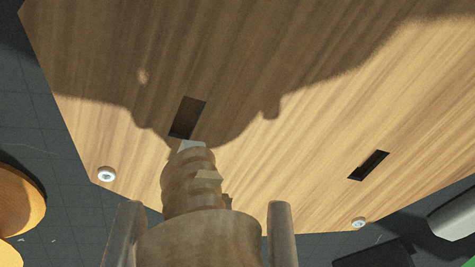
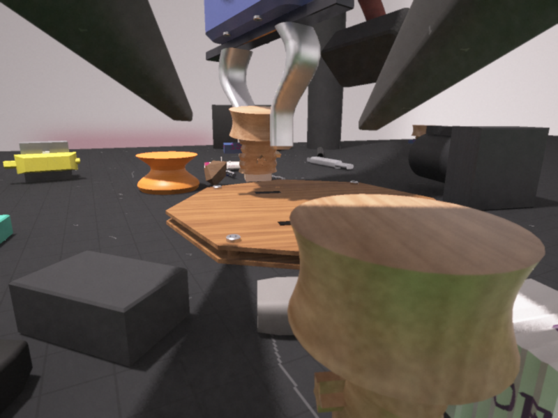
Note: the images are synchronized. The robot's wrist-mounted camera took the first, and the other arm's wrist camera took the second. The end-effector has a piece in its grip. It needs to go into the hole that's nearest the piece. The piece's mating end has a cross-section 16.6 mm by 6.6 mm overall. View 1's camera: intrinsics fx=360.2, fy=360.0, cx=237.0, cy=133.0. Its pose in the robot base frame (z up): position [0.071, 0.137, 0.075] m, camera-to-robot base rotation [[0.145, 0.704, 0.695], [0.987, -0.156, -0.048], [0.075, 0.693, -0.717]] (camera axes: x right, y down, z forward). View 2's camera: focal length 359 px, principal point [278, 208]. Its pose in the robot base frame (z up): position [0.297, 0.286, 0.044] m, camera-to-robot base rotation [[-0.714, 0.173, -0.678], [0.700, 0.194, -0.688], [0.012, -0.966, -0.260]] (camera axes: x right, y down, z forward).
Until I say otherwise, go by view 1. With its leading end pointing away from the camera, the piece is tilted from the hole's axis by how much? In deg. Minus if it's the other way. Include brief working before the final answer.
Leading end at [185, 158]
30 mm back along its center line: [198, 253]
If it were straight, that would be at [181, 252]
The difference has a component of 2.9 px further from the camera
At about 2.07 px/mm, that's 2.9 / 2.07 = 1.4 mm
Its rear end leans asin(1.4 / 30) = 3° that way, so its leading end points nearer to the camera
Final answer: -3

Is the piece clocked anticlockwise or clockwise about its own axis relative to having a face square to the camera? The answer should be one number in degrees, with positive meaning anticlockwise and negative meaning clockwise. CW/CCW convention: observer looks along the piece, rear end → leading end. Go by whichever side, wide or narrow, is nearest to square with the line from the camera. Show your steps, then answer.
Across its leading end, its midline runs from [174, 157] to [195, 159]
Square to the camera, that would run from [174, 159] to [195, 156]
So it's rolled about 22° clockwise
Final answer: -22

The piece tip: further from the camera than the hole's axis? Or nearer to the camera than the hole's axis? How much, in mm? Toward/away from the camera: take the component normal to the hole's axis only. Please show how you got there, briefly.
View 1: leading end at [185, 158], hole at [186, 119]
View 2: leading end at [257, 179], hole at [267, 192]
Let g be the gap along the axis, d the offset away from view 1's camera, and s the offset to the right in view 1
s ≈ 0.2 mm
In view 1 it looks 11.5 mm out along the axis: 0.66 g + 0.75 d = 11.5
In view 2 it looks 8.1 mm out along the axis: 0.98 g - 0.1 d - 0.19 s = 8.1
Solving: g = 9.1 mm, d = 7.4 mm
Final answer: 7.4 mm further

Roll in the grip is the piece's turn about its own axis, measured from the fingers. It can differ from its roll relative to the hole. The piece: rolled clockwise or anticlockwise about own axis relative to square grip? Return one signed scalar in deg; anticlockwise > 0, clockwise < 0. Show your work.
Across its leading end, its midline runs from [174, 157] to [195, 159]
Square in the fingers, that would run from [174, 160] to [195, 156]
So it's rolled about 23° clockwise
Final answer: -23

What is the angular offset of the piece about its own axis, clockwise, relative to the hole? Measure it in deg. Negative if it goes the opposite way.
0

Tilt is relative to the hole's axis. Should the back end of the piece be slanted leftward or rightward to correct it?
It should be slanted leftward.

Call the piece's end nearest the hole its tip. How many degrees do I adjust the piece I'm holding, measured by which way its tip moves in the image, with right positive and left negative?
8°
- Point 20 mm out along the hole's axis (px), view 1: [184, 170]
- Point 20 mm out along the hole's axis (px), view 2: [268, 161]
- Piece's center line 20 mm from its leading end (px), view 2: [258, 148]
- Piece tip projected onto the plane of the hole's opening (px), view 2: [257, 193]
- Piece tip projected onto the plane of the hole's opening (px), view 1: [186, 137]
